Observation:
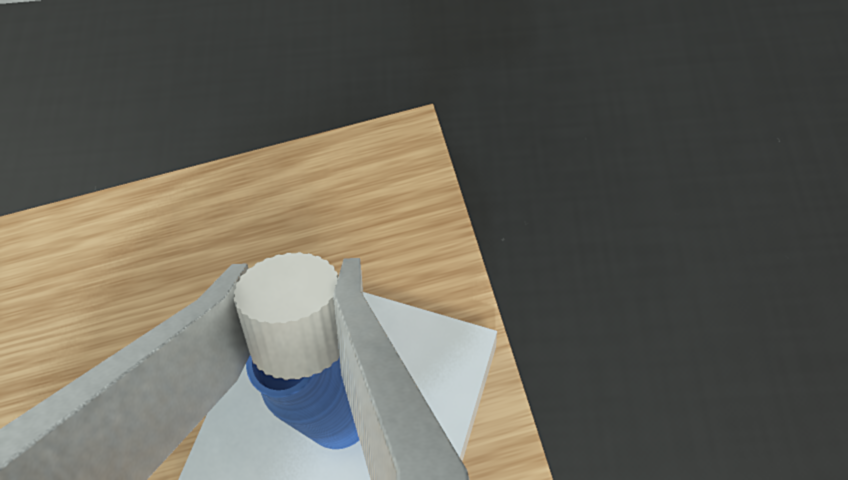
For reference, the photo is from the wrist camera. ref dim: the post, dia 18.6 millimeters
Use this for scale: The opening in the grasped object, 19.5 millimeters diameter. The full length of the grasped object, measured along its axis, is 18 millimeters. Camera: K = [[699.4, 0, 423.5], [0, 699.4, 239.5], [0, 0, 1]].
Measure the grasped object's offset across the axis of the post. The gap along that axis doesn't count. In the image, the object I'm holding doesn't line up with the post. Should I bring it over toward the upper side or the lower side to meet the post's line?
lower

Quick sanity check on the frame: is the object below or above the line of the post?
Above

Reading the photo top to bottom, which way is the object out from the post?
Toward the top

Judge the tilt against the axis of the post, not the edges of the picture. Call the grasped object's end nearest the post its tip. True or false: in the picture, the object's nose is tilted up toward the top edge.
False

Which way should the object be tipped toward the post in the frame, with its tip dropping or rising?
rising

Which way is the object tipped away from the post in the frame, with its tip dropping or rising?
dropping

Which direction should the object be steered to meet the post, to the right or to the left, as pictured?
It should be steered to the left.

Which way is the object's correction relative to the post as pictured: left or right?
Left
